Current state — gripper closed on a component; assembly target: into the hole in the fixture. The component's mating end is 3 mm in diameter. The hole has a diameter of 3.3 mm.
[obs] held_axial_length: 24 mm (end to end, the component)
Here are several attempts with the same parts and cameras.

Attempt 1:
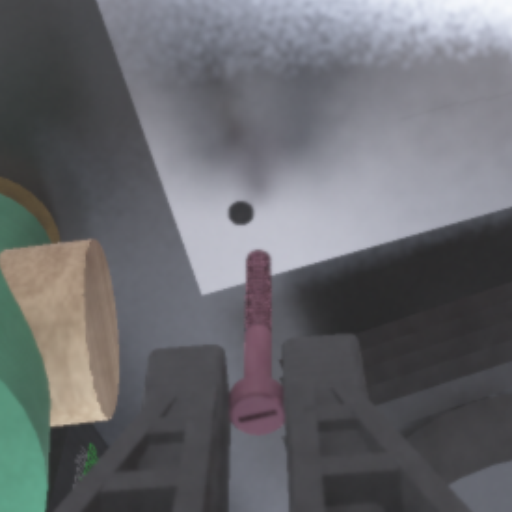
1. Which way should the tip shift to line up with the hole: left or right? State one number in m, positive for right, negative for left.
-0.0021

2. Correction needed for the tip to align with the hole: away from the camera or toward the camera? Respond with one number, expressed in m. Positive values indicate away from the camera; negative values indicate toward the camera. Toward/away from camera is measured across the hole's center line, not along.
-0.0014

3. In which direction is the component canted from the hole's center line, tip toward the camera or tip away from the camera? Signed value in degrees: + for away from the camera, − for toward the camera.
-12

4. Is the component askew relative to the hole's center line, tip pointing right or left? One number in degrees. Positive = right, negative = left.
0
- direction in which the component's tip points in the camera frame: [0.01, -0.43, 0.90]

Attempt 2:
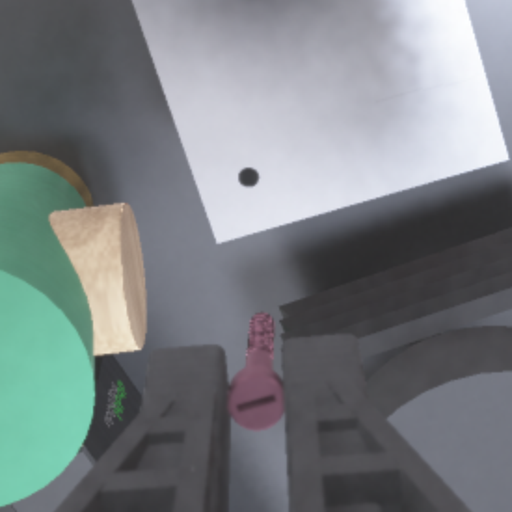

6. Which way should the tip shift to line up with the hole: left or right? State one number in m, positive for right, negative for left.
-0.0017

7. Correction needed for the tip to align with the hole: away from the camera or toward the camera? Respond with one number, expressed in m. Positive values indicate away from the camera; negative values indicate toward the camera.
0.0012

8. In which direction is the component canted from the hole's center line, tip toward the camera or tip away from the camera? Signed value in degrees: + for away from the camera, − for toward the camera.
12

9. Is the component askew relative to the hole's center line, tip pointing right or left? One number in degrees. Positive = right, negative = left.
2
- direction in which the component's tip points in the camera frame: [0.04, -0.04, 1.00]

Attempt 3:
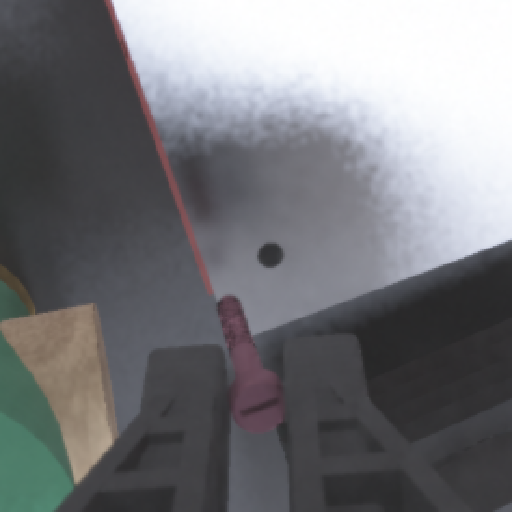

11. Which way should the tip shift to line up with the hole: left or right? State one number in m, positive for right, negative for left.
0.0068

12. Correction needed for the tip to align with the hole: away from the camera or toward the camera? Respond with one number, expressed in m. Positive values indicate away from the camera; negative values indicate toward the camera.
-0.0010

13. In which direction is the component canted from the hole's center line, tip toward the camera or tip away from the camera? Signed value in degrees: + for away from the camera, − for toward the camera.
0

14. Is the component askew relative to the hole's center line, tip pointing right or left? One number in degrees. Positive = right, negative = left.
0
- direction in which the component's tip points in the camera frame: [-0.14, -0.15, 0.98]

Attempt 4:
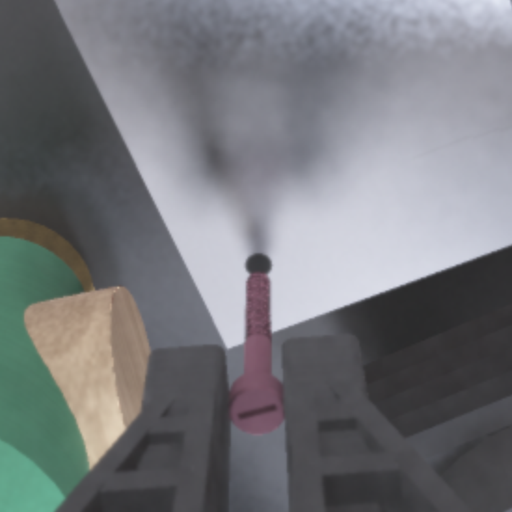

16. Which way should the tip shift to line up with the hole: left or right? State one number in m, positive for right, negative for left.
0.0000

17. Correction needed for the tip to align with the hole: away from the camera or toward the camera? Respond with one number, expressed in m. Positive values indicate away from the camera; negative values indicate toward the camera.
0.0000

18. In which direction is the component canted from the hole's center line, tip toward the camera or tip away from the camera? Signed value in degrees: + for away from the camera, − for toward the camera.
0

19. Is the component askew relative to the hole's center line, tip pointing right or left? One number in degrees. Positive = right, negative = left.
0
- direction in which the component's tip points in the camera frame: [0.02, -0.29, 0.96]

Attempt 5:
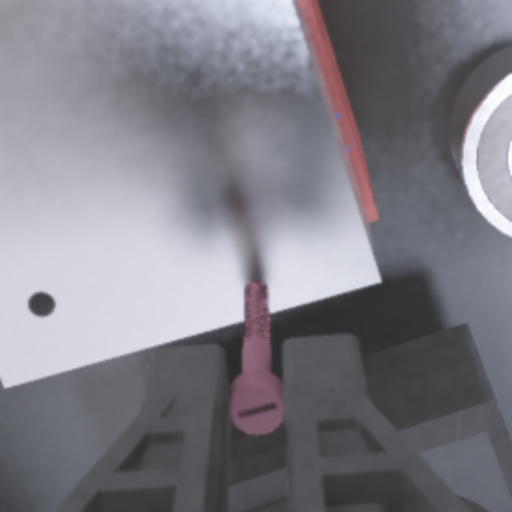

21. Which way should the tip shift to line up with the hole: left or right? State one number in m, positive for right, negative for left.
-0.0245

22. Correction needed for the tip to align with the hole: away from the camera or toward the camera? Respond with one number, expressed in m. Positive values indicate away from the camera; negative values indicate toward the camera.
0.0061

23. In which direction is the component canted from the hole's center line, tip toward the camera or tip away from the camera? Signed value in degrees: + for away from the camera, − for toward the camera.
0

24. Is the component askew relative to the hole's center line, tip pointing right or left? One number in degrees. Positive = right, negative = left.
0
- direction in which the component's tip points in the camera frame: [0.01, -0.24, 0.97]

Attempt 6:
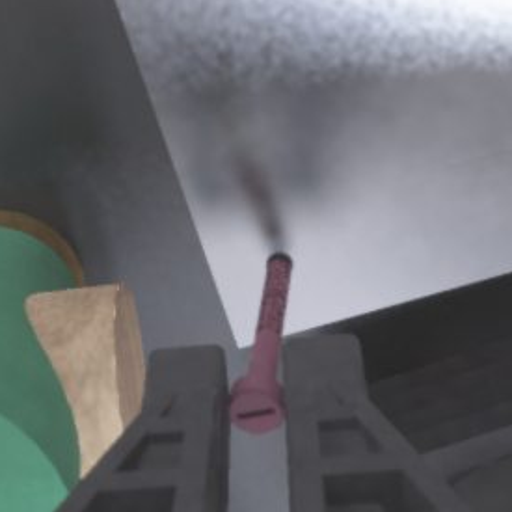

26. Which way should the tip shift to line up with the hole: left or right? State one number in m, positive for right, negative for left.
0.0001

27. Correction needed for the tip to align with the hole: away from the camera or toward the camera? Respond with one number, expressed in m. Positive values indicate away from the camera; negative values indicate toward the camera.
0.0009

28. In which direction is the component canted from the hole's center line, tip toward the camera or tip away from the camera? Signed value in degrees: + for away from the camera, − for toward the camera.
-7

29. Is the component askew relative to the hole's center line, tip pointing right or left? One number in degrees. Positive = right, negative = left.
7
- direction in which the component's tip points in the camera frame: [0.12, -0.36, 0.92]

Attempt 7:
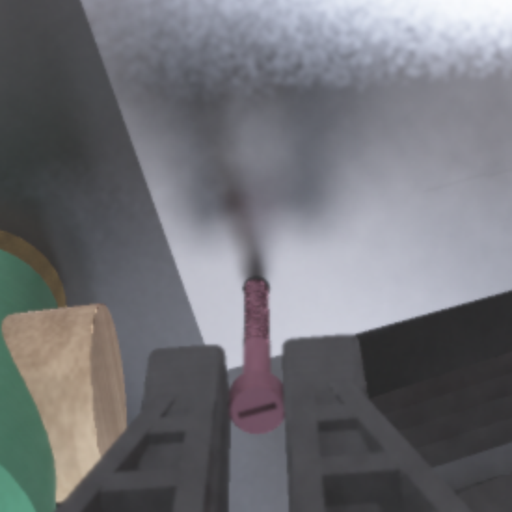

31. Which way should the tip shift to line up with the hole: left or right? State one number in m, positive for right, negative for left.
0.0000

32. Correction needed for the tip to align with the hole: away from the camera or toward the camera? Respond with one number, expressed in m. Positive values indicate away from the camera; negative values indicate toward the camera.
0.0000

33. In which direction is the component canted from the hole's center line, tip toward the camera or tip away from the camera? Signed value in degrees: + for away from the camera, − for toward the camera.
0

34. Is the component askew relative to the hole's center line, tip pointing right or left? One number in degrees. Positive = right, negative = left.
0
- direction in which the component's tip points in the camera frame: [0.01, -0.24, 0.97]

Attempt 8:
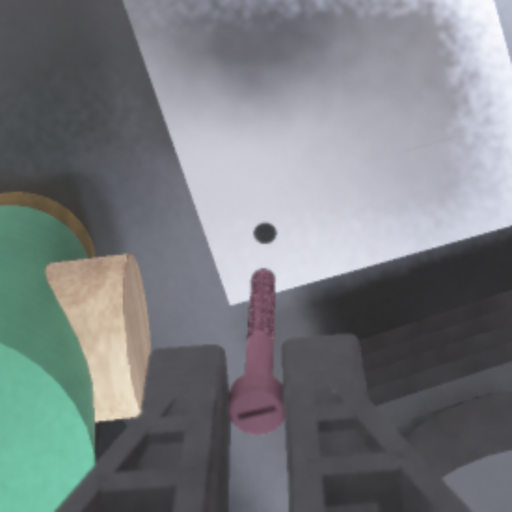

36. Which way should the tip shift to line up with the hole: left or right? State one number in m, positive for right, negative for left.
0.0003

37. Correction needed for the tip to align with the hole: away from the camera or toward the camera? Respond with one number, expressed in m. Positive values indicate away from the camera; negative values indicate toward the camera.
0.0072

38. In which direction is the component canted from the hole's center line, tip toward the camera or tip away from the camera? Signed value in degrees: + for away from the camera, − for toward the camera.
-4

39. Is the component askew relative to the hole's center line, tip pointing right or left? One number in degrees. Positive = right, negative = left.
2
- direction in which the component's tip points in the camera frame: [0.04, -0.31, 0.95]
